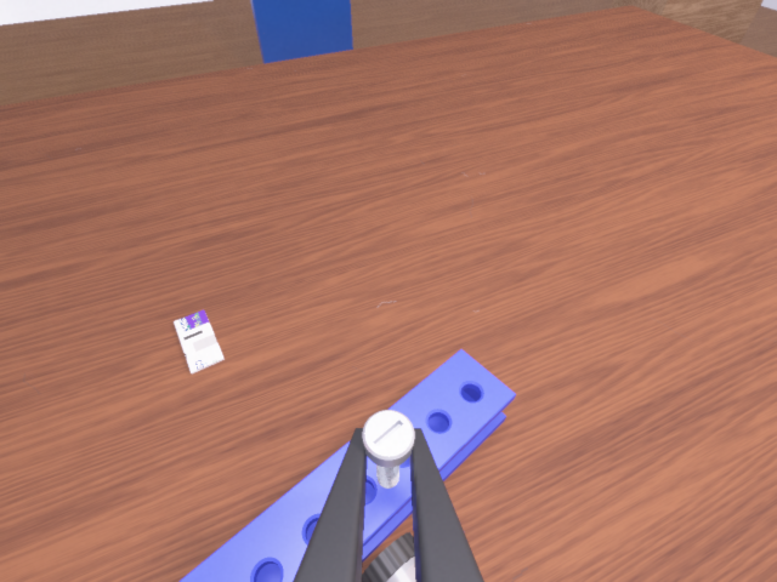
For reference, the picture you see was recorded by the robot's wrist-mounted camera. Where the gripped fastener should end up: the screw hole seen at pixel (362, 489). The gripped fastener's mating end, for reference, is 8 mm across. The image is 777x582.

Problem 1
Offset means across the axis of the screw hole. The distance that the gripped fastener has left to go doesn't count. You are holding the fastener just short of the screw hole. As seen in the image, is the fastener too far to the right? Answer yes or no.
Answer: Yes
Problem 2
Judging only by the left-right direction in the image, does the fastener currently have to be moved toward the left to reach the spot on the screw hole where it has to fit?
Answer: Yes
